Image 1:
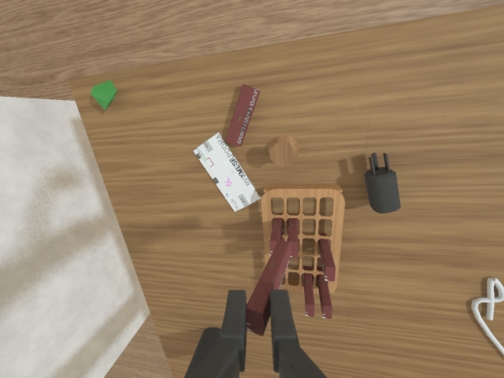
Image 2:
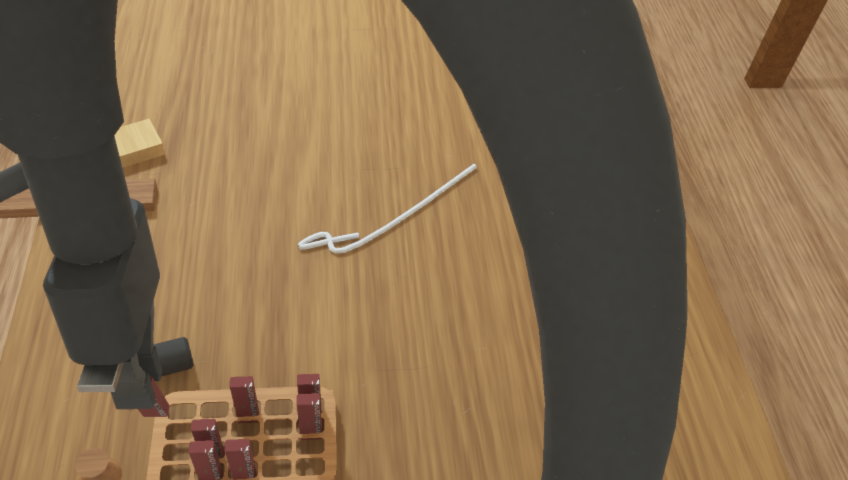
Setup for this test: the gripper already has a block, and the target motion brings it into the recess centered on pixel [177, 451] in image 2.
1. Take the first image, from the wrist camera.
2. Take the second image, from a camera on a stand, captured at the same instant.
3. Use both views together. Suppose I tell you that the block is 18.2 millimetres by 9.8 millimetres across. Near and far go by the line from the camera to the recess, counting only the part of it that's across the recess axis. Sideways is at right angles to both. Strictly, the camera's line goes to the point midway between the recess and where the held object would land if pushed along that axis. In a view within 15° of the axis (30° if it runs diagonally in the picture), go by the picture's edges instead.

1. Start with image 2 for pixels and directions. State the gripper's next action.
Swing the block's rear end 4° right and 11° away from the camera, pivoting on its tip. Twist it 2° counterclockwise, as seen from its rear end. Move the block 4 mm right and 6 mm away from the camera. Then guide it straight in.
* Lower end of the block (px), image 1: (284, 250)
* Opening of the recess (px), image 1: (293, 206)
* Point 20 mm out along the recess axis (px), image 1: (293, 214)
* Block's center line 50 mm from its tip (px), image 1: (261, 303)
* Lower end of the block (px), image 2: (156, 410)
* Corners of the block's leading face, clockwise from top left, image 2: (144, 403), (169, 403), (168, 416), (142, 416)
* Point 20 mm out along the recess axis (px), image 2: (173, 440)
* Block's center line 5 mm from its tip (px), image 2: (154, 408)
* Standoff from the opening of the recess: 83 mm
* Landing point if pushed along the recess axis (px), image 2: (175, 459)
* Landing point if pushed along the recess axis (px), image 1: (287, 205)
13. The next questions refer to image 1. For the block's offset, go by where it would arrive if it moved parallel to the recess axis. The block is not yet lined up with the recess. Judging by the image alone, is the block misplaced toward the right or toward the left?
Toward the left
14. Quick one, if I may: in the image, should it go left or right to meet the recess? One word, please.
right
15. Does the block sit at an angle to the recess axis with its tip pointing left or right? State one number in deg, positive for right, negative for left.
12
